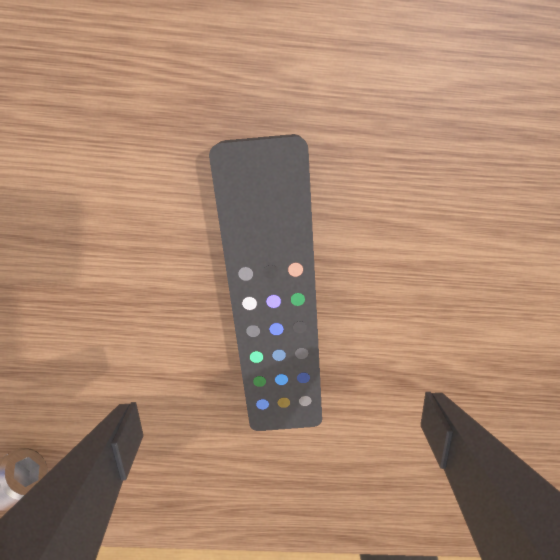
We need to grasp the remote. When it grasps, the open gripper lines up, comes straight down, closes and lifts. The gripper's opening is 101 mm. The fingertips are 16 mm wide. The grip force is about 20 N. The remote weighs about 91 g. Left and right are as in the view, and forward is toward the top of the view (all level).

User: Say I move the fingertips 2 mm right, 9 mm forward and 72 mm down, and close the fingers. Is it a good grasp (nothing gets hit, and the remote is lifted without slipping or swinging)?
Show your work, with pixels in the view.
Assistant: Open fingertips: [183, 303] and [378, 296]
Their height above the table: 9 mm
Way in: clear.
The fingers overlap it by 8 mm from their tips.
Width at the pads: 41 mm
Once gripped, the pads press on it head-on.
Weight: about 91 g
Center of mass: [274, 300], 1 mm horizontally from the middle of where it's gripped
The pads can hold that.
Answer: Yes.

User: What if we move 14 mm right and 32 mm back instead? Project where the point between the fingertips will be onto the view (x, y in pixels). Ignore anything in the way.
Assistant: [316, 475]

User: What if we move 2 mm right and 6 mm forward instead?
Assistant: [288, 398]

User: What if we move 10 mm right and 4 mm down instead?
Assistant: [309, 405]

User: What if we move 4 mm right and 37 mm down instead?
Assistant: [287, 353]

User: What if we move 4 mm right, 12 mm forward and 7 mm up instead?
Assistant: [294, 399]

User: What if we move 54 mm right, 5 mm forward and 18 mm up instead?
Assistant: [457, 440]

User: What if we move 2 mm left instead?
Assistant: [276, 413]

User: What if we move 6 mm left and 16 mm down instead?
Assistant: [265, 384]
